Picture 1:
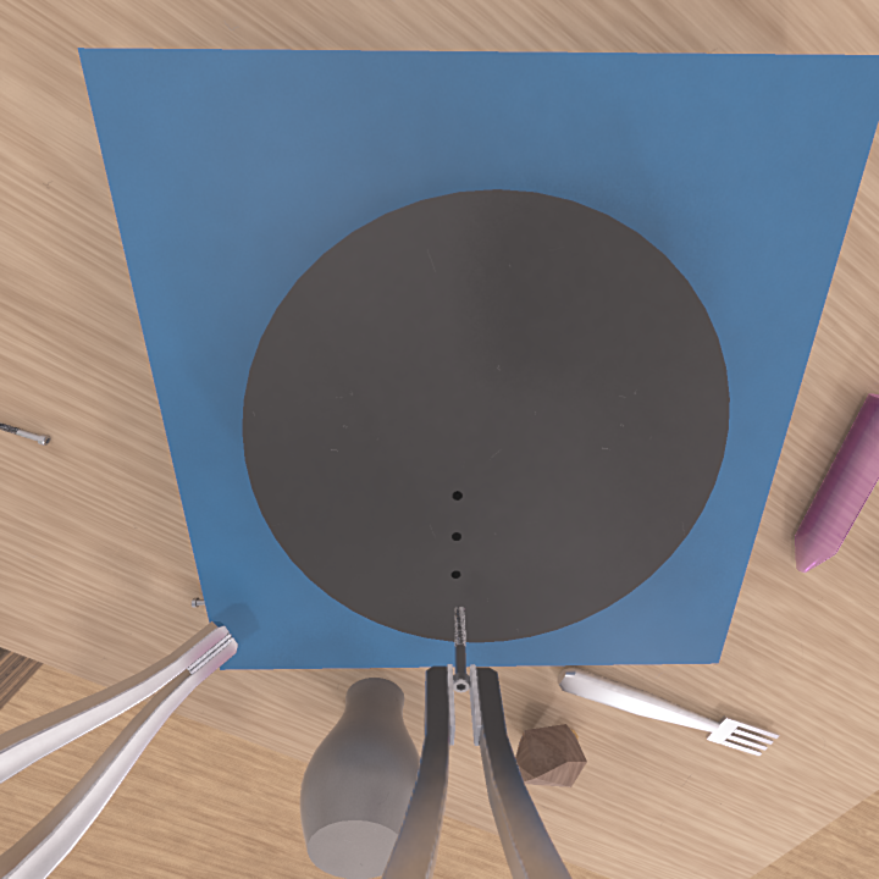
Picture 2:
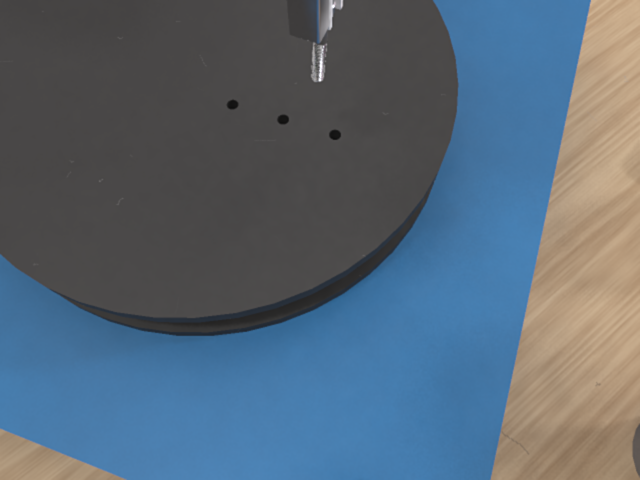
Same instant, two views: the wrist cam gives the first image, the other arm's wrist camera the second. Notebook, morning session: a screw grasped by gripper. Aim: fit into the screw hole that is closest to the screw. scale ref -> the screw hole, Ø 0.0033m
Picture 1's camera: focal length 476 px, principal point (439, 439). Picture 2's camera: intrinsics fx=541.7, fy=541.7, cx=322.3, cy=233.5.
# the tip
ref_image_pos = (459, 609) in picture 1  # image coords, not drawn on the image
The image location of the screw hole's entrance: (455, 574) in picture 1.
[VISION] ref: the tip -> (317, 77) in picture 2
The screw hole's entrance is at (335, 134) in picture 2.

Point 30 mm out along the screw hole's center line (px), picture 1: (461, 643)
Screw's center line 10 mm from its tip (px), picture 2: (319, 49)
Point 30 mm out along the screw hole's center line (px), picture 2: (337, 58)
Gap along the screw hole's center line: 22 mm
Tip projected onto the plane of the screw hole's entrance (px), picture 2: (318, 130)
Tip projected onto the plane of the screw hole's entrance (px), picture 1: (455, 562)

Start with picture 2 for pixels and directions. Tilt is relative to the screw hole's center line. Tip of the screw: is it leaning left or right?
Left.

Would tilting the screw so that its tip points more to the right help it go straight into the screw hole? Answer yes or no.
yes

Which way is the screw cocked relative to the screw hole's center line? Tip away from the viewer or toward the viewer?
Away

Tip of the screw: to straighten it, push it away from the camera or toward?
Toward

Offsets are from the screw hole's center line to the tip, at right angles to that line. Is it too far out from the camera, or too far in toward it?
Too far out from the camera, 1 mm.

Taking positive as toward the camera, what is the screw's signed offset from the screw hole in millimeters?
-1 mm
